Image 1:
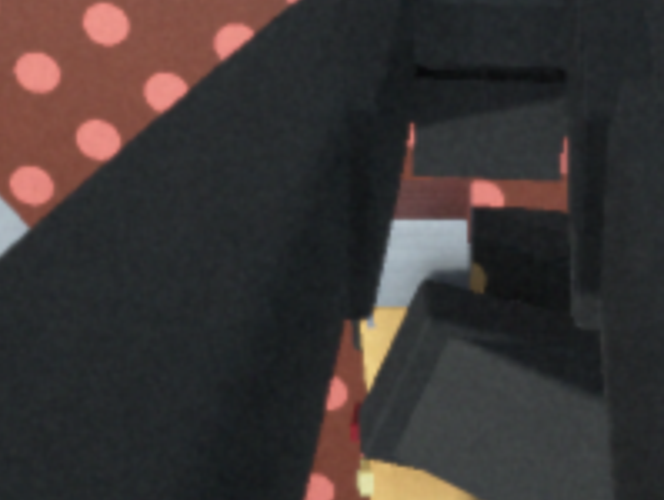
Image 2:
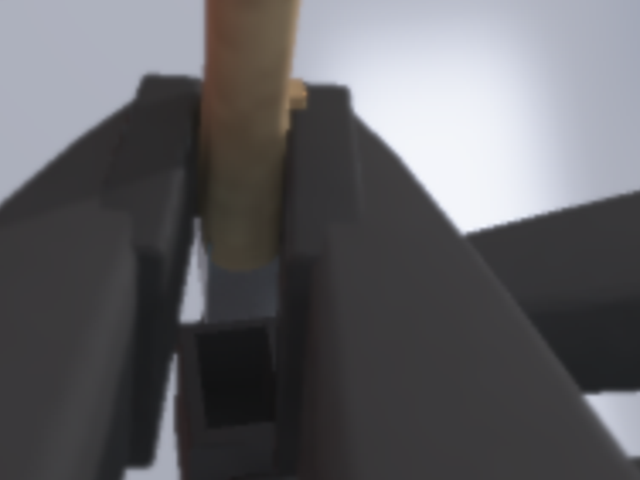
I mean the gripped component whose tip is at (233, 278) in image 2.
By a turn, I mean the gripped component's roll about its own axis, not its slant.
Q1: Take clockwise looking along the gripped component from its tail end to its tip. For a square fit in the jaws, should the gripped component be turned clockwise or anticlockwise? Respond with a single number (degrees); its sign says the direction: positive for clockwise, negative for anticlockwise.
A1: 11
